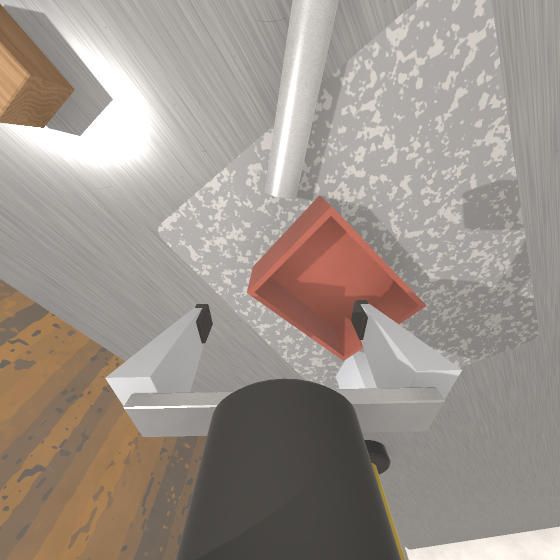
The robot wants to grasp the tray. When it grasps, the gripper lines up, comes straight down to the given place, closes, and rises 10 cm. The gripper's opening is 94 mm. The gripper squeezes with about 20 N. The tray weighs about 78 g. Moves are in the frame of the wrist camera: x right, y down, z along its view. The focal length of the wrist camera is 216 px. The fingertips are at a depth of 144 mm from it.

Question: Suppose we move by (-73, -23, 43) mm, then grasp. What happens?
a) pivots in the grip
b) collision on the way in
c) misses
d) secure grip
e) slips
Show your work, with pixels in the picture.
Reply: Open fingertips: (141, 279) and (250, 277)
Their height above the table: 14 mm
Way in: a finger hits the tray at (256, 293).
Answer: b
